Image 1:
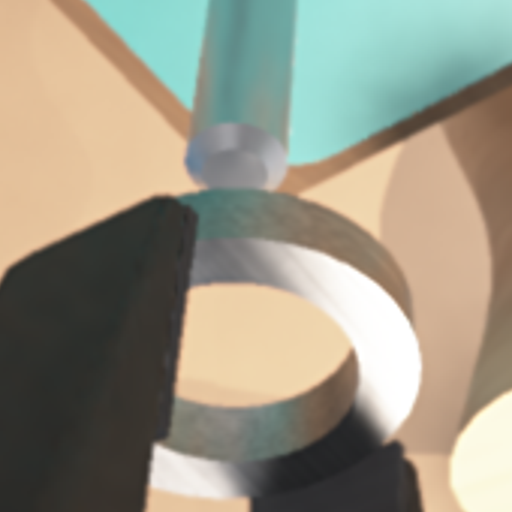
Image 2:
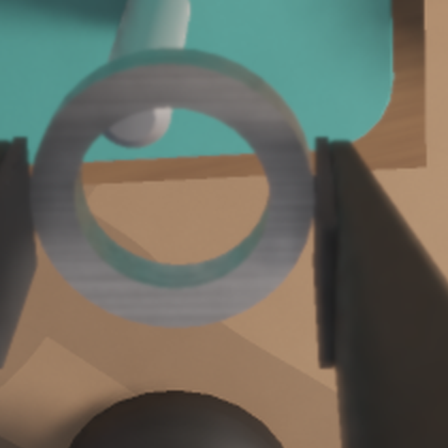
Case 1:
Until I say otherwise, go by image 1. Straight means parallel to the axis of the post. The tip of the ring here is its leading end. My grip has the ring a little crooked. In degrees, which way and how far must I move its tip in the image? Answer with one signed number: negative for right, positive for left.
-2°

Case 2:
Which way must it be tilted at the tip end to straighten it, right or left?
right

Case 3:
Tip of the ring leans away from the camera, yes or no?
Yes

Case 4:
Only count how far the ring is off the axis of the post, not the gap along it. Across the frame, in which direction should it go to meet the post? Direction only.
left

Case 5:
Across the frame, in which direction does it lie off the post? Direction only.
right

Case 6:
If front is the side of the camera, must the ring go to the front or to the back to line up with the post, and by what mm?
To the front, 5.9 mm.

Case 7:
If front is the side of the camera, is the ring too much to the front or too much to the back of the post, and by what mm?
Too much to the back, 5.9 mm.
